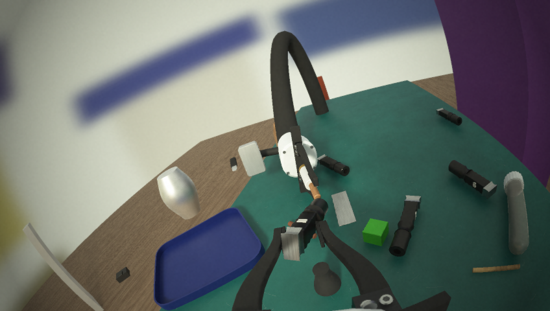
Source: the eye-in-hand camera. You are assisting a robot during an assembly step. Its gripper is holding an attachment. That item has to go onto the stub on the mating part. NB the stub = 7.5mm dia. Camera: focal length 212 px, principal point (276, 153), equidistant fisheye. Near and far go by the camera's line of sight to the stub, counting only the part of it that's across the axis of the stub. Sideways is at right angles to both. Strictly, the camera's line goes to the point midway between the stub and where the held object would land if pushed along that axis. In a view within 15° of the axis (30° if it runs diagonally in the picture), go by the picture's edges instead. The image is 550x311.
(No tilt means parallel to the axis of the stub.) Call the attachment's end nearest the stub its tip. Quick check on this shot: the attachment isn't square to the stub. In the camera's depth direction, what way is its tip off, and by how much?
Away from the camera, 26°
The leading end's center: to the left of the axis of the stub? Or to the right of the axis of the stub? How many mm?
Left, 2 mm
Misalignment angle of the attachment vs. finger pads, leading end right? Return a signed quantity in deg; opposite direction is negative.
22
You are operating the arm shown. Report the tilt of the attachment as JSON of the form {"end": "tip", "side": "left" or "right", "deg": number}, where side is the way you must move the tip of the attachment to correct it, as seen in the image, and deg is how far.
{"end": "tip", "side": "left", "deg": 20}
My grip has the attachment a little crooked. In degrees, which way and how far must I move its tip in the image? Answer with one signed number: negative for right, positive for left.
20°
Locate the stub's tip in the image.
(317, 197)
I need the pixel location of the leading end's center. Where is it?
(319, 206)
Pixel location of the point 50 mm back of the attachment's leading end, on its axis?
(303, 229)
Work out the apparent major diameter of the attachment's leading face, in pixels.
18 px
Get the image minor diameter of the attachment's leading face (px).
17 px
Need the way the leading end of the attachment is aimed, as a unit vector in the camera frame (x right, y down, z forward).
[0.41, -0.11, 0.90]
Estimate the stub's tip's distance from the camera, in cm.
21.9 cm
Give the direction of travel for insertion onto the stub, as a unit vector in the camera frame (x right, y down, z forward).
[-0.08, -0.36, 0.93]
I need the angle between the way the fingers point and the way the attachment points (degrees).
22 deg
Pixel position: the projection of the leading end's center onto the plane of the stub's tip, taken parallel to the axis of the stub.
(315, 198)
